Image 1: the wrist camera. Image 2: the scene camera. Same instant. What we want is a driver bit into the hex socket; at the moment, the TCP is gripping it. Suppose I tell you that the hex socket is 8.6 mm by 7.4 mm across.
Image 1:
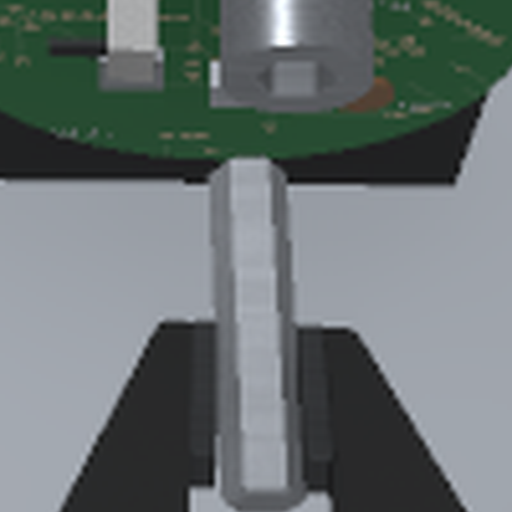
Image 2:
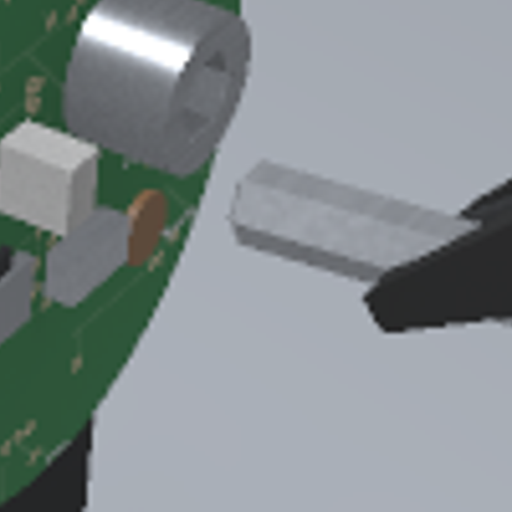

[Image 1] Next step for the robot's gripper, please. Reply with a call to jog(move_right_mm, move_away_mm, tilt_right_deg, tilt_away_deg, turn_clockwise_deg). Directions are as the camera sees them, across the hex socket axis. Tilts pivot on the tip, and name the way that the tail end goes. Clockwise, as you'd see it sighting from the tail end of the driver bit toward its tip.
jog(5.1, -5.6, -2, 4, 0)
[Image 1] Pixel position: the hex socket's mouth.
(296, 80)
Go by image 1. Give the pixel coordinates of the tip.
(247, 171)
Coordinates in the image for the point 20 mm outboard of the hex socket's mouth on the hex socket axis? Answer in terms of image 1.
(300, 267)
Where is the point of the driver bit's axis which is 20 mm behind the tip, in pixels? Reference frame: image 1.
(256, 356)
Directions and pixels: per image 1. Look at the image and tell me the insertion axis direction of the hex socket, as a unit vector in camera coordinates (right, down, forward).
[0.00, -0.89, 0.46]
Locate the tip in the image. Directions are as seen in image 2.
(246, 200)
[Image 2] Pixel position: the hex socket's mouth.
(207, 95)
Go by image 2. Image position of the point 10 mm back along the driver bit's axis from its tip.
(346, 230)
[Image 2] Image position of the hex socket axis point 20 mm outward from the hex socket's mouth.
(401, 169)
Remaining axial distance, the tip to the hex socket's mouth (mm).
7.4 mm
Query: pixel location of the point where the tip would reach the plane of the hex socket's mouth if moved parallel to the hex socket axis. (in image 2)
(175, 173)
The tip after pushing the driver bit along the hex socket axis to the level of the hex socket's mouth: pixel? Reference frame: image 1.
(246, 105)
